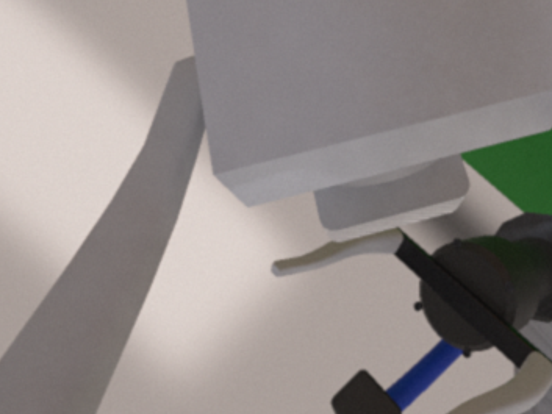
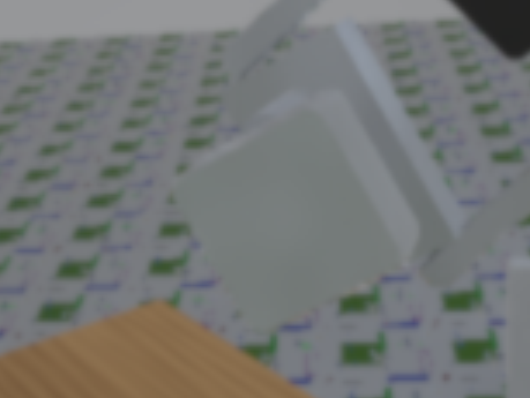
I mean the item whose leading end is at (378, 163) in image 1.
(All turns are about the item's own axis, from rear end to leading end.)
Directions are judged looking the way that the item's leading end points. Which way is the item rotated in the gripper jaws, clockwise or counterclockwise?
Counterclockwise

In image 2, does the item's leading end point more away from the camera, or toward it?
Toward
